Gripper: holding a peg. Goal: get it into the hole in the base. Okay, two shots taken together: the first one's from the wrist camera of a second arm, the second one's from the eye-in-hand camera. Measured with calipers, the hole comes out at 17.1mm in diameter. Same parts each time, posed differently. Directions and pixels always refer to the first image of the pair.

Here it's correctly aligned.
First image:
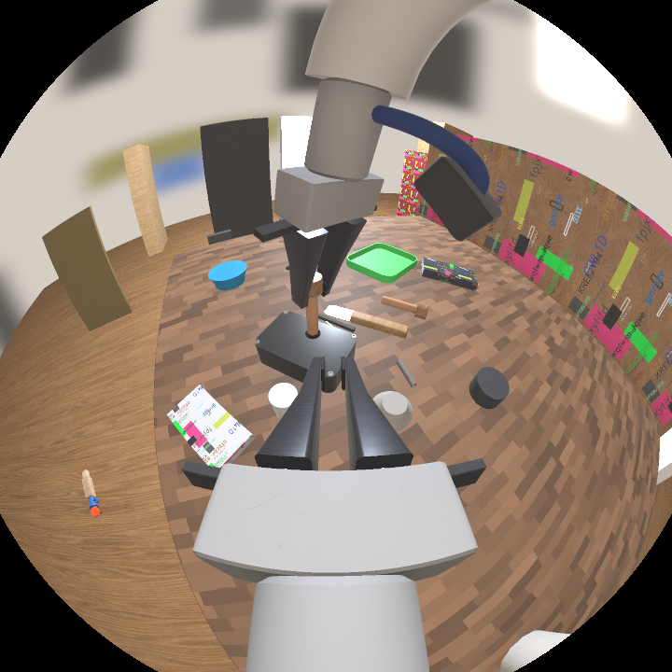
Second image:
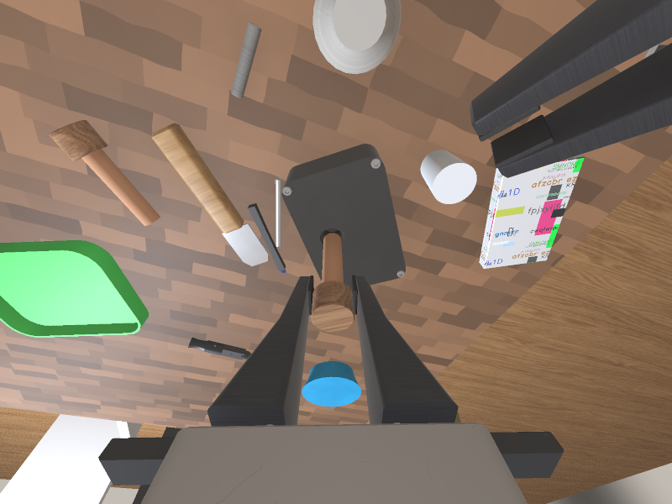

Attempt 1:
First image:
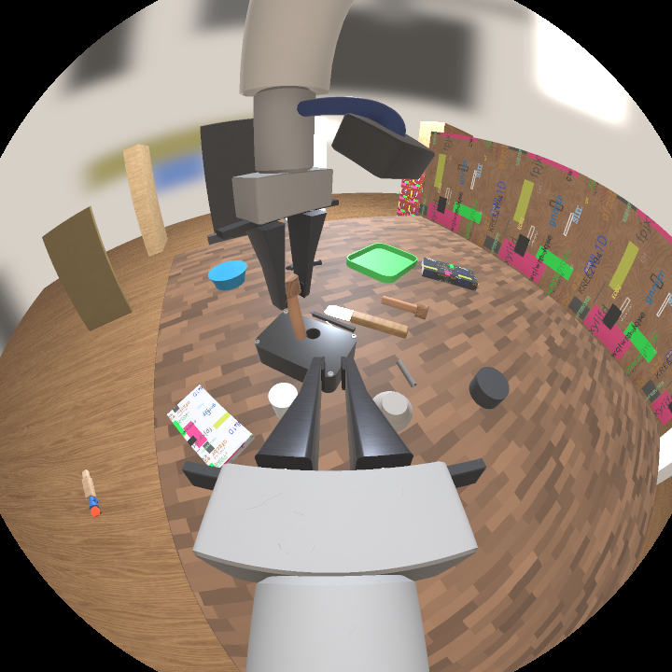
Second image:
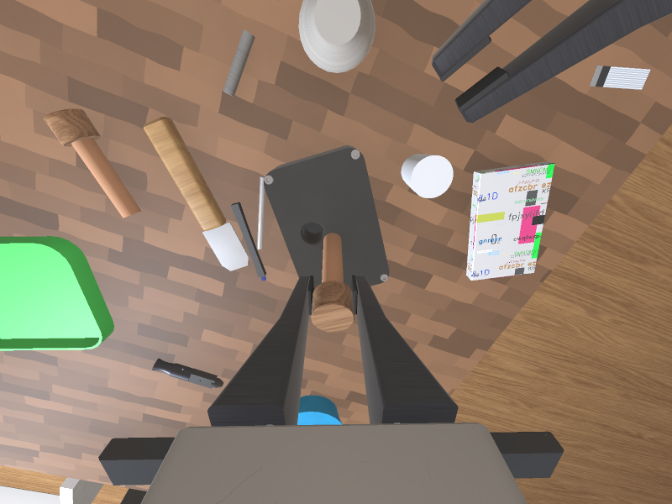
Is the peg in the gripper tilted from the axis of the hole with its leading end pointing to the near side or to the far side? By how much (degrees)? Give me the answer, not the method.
8.9° to the near side
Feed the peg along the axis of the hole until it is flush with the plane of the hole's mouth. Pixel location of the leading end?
(301, 337)
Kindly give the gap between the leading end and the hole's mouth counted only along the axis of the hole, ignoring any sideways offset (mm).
1.6
